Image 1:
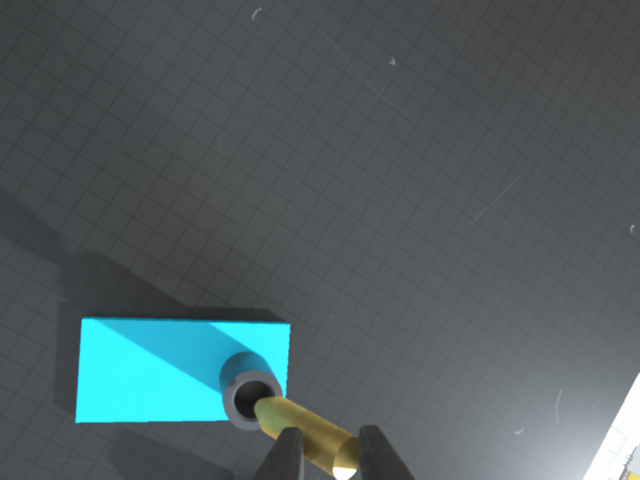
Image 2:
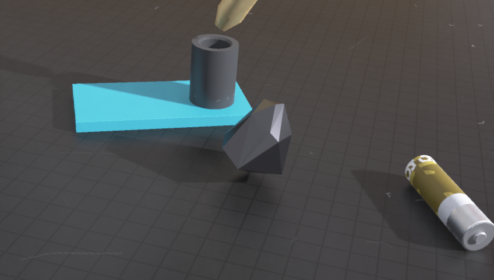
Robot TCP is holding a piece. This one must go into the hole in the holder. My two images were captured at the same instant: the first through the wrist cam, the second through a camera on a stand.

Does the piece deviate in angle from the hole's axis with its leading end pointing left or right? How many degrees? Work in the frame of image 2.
left, 31°

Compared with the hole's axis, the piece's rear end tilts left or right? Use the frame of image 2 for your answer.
right

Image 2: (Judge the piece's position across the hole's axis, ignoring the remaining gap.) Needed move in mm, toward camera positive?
0.6 mm

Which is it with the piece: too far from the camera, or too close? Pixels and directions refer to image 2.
Too far from the camera, 0.6 mm.

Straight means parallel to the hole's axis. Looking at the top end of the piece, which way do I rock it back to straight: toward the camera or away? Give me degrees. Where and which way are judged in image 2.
Toward the camera, 3°

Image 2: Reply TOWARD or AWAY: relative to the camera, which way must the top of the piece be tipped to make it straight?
TOWARD

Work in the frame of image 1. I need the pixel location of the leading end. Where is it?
(260, 406)

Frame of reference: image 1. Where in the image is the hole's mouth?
(253, 400)

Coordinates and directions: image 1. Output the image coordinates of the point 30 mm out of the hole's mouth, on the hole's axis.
(263, 429)

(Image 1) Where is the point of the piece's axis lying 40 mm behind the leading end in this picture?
(339, 452)

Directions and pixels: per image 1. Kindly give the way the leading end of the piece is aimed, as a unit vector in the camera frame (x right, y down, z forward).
[-0.69, -0.14, 0.72]

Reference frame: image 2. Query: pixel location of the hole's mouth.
(215, 42)

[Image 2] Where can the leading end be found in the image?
(219, 27)

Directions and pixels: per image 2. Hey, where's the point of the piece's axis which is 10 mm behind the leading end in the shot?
(231, 10)

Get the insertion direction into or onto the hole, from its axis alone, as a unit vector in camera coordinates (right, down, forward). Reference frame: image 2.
[-0.08, 0.87, 0.48]

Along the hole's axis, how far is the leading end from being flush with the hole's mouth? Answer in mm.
7.8 mm

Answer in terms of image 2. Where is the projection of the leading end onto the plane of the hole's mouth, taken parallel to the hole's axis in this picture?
(218, 42)

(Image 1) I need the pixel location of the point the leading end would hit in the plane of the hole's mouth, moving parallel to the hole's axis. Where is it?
(258, 399)
